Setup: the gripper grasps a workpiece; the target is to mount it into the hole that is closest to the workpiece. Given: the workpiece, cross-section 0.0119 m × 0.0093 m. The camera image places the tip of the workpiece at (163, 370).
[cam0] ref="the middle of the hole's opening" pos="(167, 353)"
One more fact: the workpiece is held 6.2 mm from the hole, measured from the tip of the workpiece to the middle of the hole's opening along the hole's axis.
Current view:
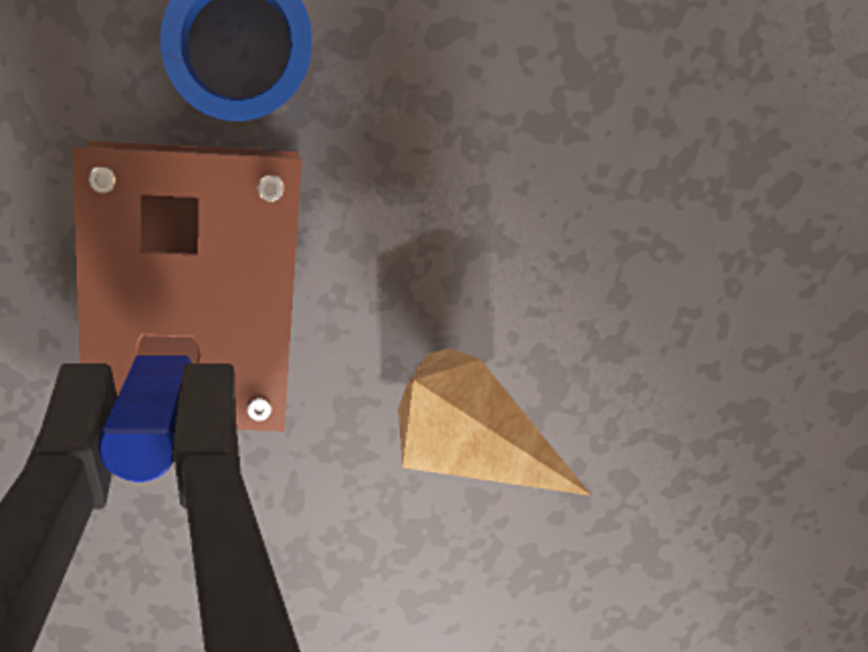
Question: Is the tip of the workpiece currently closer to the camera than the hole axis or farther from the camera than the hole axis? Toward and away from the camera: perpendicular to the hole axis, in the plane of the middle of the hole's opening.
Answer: Farther
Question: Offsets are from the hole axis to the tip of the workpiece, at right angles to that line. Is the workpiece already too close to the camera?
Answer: No
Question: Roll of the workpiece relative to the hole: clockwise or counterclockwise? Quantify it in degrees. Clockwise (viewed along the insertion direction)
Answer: Counterclockwise, 3°
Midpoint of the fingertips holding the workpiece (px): (152, 394)
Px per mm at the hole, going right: 5.0
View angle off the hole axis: 25°
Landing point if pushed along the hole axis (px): (167, 357)
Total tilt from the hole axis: 0°
